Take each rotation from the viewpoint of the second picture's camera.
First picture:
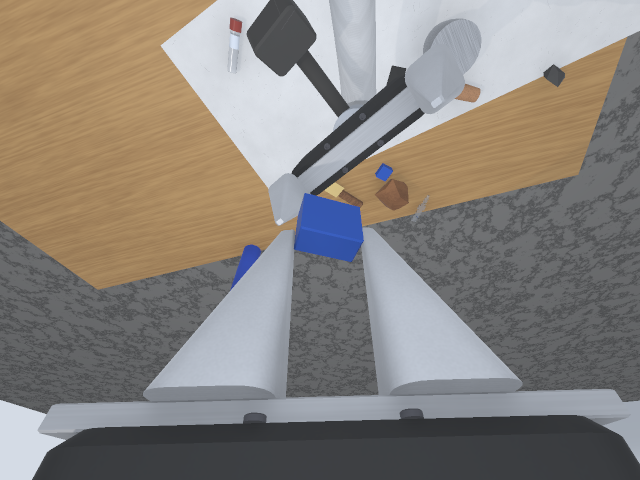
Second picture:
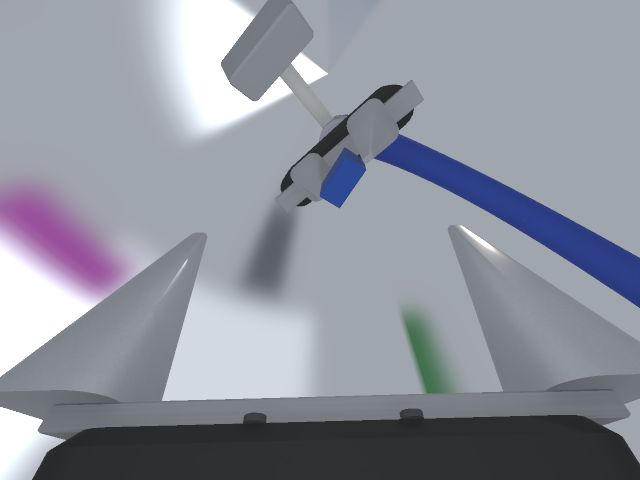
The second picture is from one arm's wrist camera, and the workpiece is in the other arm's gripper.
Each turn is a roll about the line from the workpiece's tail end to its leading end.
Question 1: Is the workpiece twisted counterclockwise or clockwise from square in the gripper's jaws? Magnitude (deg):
18° counterclockwise

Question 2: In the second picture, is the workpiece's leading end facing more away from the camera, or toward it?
Toward

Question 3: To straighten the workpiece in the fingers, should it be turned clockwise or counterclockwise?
Clockwise
